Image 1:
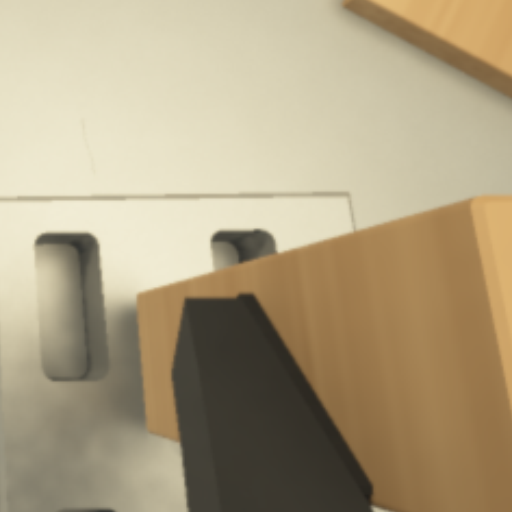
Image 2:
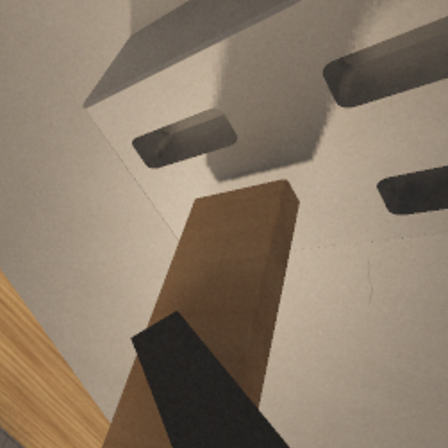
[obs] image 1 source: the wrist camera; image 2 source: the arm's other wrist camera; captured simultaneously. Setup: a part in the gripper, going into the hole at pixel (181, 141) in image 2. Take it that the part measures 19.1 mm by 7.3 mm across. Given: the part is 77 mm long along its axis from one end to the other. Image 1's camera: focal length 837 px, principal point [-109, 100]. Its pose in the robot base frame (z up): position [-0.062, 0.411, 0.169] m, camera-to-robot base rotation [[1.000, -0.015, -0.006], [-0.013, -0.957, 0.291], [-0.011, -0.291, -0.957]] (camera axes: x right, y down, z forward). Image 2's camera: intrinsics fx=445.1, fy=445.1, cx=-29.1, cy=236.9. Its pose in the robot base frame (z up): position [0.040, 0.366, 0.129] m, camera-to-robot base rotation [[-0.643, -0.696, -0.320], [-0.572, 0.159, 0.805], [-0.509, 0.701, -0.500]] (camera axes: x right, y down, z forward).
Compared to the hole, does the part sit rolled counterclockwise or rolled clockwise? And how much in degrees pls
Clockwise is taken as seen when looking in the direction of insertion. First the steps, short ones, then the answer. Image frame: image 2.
Across its tip, its midline runs from [202, 208] to [291, 190]
Matched to the hole, that would run from [203, 208] to [291, 190]
So it's rolled about 1° clockwise
Answer: Clockwise, 1°
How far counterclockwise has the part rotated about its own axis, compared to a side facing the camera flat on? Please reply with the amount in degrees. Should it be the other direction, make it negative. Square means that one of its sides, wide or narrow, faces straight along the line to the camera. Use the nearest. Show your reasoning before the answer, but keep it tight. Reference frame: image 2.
Across its tip, its midline runs from [202, 208] to [291, 190]
Square to the camera, that would run from [199, 192] to [293, 208]
So it's rolled about 33° counterclockwise
Answer: 33
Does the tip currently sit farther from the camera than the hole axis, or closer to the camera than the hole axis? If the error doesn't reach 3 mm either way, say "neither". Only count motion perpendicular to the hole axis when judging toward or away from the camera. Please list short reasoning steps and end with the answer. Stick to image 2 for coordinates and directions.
Image 2: tip at [244, 200], hole at [181, 141]
Image 1: tip at [166, 361], hole at [251, 302]
Let g be the gap along the axis, d the offset away from image 2's camera, and s the offset to the right in image 2
s ≈ 16.4 mm
In image 2 it looks 7.5 mm out along the axis: 0.61 g + 0.79 d - 0.09 s = 7.5
In image 1 it looks -12.9 mm out along the axis: 0.38 g - 0.62 d - 0.68 s = -12.9
Solving: g = 6.2 mm, d = 6.6 mm
Answer: Farther
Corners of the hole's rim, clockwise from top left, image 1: [208, 229], [273, 229], [295, 378], [226, 379]
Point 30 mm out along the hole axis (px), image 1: [353, 286]
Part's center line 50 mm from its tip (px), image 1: [335, 364]
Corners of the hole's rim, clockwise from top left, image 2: [128, 140], [219, 105], [241, 142], [149, 170]
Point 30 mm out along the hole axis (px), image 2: [139, 231]
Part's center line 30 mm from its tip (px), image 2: [212, 307]
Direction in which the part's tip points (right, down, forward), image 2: [0.50, -0.71, 0.49]
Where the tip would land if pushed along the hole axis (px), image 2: [249, 181]
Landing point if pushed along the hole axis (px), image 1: [153, 361]
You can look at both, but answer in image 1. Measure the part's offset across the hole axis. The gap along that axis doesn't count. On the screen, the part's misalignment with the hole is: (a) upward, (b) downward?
(b) downward
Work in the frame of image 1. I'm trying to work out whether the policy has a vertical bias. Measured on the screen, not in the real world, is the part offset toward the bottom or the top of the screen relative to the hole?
Bottom
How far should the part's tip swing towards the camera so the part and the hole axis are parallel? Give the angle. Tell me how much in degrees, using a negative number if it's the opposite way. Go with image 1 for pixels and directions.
1
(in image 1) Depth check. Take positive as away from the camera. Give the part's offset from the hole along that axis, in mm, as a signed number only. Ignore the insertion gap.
-16.1
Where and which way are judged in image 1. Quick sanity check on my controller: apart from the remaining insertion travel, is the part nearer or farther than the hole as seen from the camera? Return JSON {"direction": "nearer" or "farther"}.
{"direction": "nearer"}
